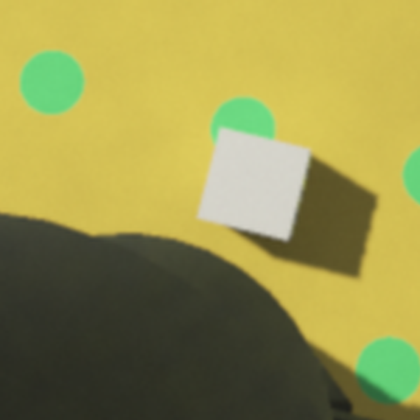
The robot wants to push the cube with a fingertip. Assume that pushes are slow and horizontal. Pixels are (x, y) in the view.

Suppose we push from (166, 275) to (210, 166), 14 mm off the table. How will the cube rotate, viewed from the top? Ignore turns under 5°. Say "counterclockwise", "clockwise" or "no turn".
clockwise
